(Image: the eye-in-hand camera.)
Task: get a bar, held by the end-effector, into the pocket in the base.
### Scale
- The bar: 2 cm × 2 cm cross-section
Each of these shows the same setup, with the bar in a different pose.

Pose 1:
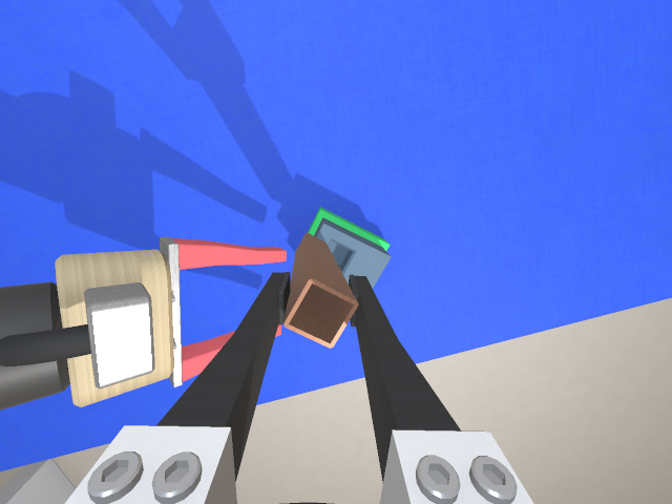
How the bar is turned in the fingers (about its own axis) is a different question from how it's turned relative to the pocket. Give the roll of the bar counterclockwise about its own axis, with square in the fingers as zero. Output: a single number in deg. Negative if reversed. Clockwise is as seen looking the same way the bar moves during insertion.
-27

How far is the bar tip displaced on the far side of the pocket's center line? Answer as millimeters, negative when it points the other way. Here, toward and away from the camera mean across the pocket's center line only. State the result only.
-10.3

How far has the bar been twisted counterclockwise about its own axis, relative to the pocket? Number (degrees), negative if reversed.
-3
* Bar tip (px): (311, 248)
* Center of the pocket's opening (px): (337, 257)

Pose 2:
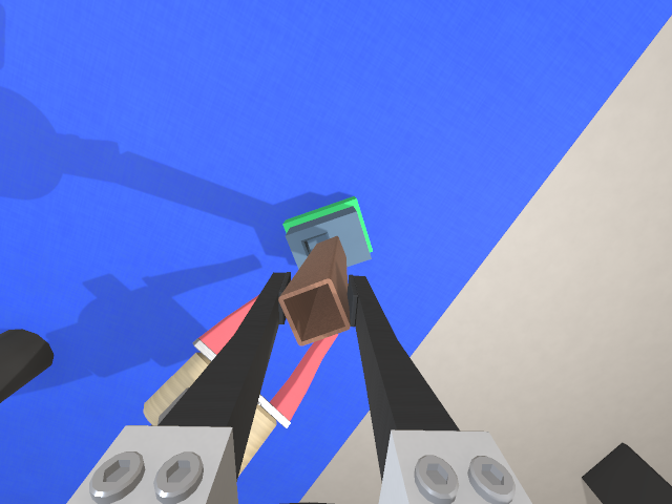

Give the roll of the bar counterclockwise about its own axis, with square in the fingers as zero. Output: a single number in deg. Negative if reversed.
25

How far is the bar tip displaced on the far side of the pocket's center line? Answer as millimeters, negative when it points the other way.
-2.6

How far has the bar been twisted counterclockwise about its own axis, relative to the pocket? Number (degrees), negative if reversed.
3
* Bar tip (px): (331, 250)
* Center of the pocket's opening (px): (318, 249)

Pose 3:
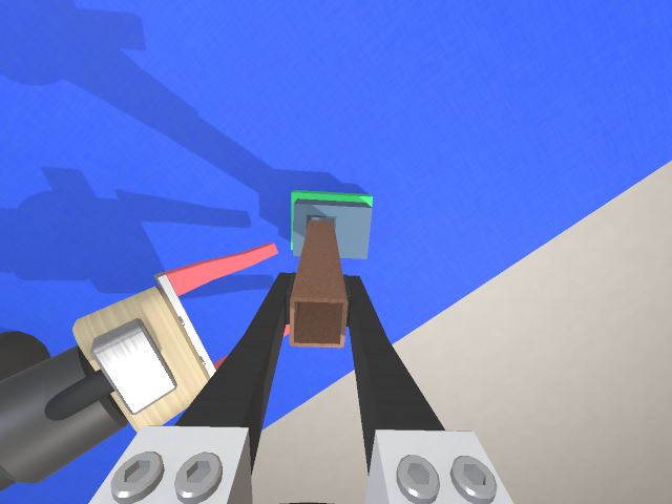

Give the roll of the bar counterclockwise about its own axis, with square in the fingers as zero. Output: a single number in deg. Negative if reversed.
0

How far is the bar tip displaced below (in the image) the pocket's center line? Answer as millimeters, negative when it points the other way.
0.1

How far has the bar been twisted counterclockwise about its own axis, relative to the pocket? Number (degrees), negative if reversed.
0
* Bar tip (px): (320, 232)
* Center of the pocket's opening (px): (321, 230)

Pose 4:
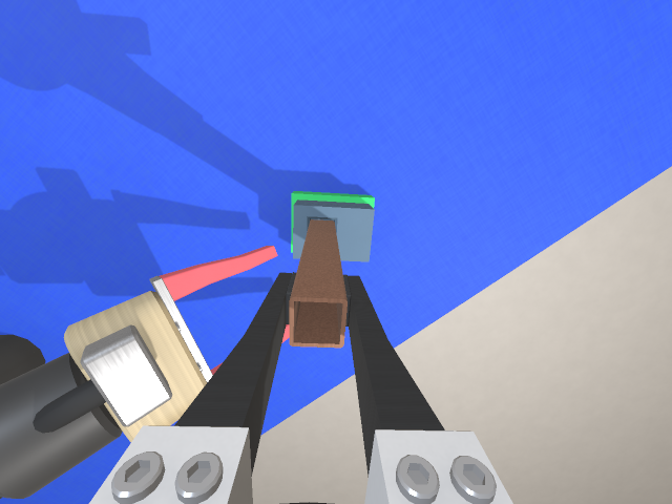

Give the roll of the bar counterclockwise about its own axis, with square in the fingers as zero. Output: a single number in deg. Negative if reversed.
0

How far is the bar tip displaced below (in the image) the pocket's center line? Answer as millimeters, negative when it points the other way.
0.0

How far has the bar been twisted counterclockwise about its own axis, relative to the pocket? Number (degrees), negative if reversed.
0
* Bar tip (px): (321, 232)
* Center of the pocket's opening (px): (321, 232)

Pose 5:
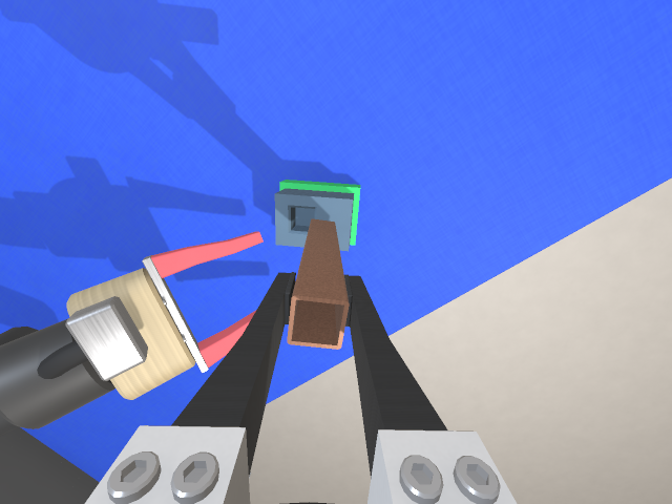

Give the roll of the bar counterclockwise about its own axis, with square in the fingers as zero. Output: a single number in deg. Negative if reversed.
-5

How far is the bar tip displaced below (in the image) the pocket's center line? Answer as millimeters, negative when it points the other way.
6.9

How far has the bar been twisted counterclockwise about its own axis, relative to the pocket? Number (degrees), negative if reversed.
-5
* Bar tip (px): (321, 232)
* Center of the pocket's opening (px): (302, 220)
